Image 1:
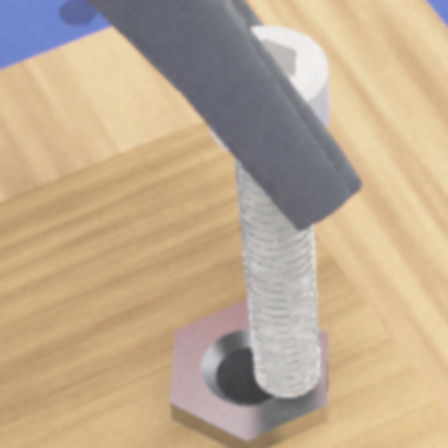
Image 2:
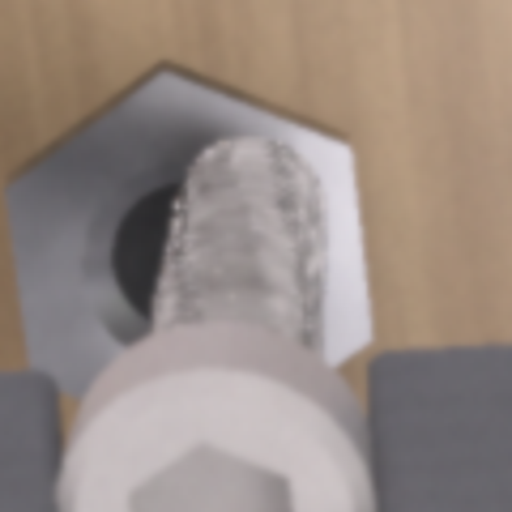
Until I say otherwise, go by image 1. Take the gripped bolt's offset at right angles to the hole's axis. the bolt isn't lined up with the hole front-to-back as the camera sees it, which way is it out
forward, toward the camera
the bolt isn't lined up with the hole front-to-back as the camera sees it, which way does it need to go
back, away from the camera
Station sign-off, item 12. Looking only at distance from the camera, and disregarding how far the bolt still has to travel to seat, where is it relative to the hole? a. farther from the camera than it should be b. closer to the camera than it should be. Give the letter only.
b
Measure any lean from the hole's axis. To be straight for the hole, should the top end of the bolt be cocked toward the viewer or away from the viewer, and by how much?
Toward the viewer, 3°
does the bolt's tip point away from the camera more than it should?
no
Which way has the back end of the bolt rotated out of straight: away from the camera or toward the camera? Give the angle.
Away from the camera, 3°
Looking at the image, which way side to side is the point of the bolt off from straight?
Right
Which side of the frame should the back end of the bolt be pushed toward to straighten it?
Right
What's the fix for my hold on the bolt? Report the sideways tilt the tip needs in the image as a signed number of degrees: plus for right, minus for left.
-2°
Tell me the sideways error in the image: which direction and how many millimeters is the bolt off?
Right, 4.4 mm
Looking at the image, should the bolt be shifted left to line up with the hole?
Yes
